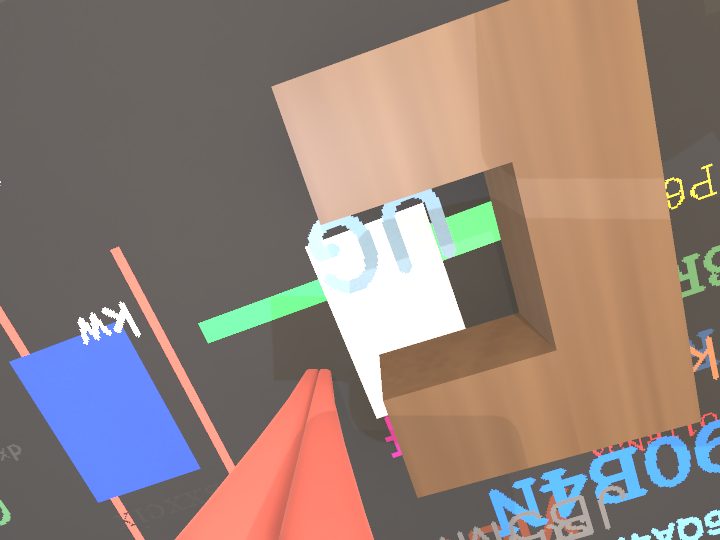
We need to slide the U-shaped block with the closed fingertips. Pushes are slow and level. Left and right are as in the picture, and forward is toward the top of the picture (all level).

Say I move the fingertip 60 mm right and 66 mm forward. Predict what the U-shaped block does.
It slides, and turns clockwise by about 25° (seen from above).
